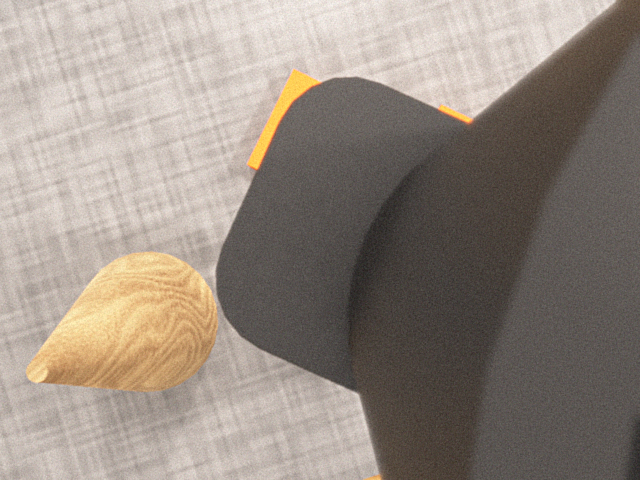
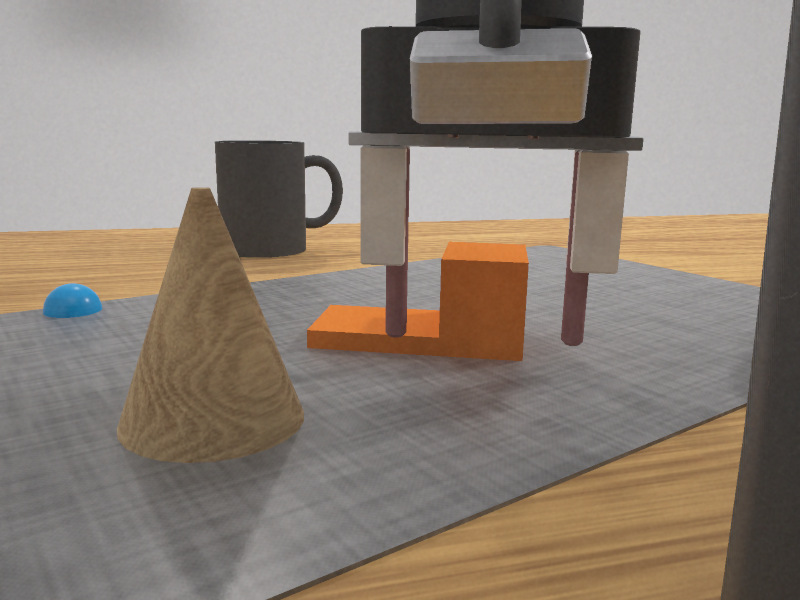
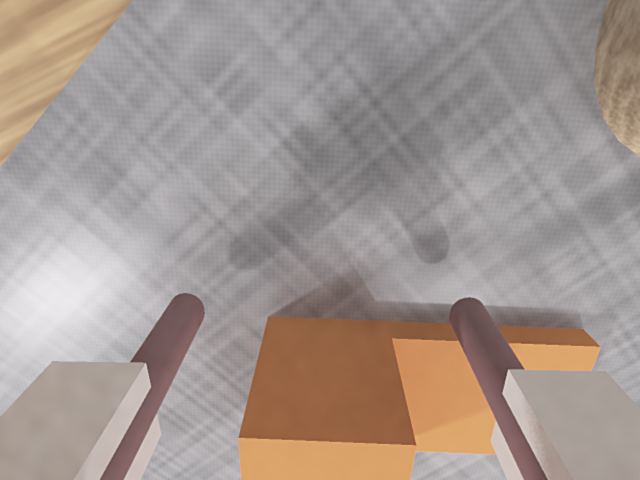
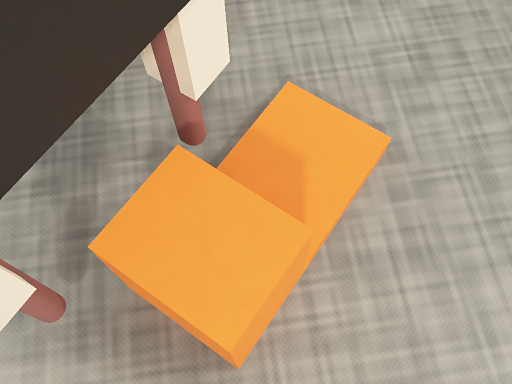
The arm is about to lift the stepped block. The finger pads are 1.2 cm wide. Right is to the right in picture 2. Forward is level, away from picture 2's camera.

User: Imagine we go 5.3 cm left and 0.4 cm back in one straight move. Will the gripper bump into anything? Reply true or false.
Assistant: false
